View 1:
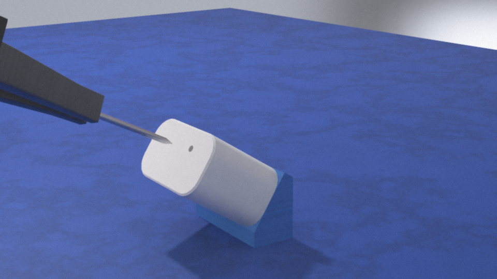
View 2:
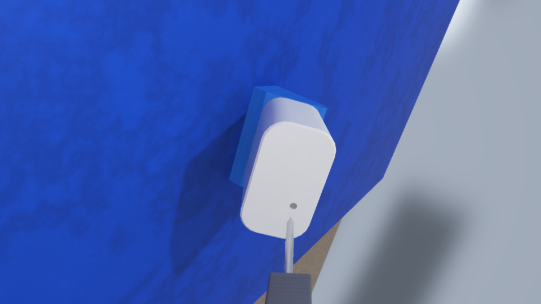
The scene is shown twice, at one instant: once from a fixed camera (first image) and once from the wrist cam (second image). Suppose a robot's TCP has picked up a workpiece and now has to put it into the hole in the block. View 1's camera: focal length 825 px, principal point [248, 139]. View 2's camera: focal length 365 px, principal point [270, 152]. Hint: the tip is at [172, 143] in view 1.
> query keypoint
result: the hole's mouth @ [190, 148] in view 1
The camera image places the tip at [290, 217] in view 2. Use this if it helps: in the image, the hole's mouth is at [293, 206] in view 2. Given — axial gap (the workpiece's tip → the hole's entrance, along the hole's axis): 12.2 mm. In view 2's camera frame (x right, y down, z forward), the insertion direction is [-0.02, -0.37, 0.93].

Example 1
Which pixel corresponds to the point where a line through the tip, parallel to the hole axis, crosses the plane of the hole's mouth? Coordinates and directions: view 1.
[188, 152]
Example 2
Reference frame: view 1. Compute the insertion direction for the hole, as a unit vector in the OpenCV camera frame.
[0.70, 0.40, 0.60]
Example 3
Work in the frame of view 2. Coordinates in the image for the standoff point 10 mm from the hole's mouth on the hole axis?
[294, 216]
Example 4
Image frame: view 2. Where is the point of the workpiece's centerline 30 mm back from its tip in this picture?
[288, 256]
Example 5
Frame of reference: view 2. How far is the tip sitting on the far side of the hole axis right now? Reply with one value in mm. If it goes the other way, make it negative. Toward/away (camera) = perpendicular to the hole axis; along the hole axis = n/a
-1.1
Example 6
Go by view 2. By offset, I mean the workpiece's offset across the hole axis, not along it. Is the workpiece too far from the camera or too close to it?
Too close to the camera, by 1.1 mm.
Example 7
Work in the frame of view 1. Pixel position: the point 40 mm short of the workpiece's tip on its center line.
[110, 119]
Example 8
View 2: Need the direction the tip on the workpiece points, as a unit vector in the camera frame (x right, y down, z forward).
[0.08, -0.35, 0.93]
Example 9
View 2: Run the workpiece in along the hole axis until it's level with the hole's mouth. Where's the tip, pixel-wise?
[289, 204]
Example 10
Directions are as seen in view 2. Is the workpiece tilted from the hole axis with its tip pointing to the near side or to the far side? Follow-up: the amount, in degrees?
far side, 2 degrees
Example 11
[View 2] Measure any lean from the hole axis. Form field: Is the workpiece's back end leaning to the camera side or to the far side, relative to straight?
The back end leans 2° to the camera side.
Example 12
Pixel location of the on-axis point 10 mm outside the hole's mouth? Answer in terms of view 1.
[177, 141]
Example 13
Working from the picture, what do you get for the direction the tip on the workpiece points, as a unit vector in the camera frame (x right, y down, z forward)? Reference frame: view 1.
[0.73, 0.31, 0.61]
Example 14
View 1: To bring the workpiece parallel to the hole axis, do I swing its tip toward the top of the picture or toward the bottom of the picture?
down
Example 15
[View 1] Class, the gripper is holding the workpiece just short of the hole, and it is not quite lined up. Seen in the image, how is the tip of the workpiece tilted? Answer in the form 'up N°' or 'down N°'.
up 6°
